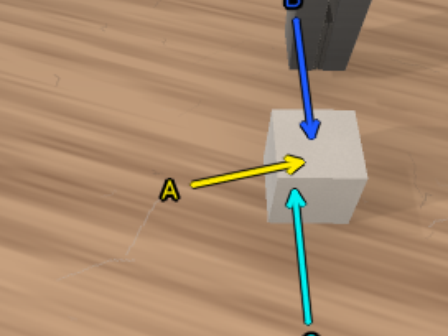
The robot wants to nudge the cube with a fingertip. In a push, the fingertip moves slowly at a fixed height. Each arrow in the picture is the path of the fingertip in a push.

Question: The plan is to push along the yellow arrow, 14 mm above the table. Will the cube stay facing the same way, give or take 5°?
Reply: Yes.
